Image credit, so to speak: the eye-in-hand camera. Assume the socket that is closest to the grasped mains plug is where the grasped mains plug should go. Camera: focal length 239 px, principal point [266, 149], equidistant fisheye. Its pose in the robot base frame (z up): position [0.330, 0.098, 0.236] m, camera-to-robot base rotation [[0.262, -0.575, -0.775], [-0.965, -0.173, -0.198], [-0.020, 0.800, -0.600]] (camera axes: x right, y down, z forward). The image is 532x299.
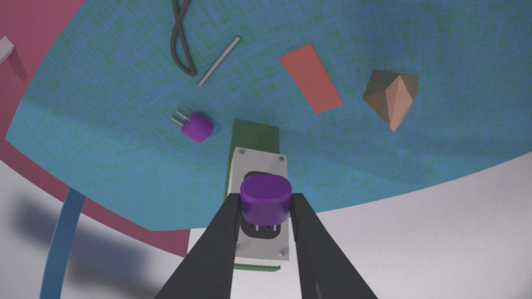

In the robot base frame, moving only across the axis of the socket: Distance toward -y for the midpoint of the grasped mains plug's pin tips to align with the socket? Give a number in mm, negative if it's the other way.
-2.8

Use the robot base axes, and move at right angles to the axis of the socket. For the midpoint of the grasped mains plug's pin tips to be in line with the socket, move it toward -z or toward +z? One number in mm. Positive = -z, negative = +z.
4.9

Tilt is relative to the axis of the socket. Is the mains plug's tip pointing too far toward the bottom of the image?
Yes

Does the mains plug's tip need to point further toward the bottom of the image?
No

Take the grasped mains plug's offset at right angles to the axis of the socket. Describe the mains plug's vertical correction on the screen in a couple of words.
Move it up

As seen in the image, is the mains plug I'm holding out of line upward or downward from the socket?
downward

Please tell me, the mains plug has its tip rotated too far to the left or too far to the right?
Too far to the right.

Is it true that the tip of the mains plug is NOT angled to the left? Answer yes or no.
yes

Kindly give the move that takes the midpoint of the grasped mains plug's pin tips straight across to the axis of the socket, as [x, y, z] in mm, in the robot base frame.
[0.0, 2.8, -4.9]

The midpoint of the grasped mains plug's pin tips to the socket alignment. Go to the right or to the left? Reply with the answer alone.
Left

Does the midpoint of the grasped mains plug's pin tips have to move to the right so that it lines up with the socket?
No

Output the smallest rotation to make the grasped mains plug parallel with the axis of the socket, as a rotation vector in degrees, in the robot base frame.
[0, -15, -15]
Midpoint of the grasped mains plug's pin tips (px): [265, 227]
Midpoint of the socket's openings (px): [261, 222]
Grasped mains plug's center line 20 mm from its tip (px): [265, 211]
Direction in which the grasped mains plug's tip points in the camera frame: [0.00, 0.78, 0.63]
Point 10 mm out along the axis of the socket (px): [264, 218]
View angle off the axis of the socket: 24 deg
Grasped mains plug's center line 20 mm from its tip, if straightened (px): [273, 218]
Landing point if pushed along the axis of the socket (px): [264, 228]
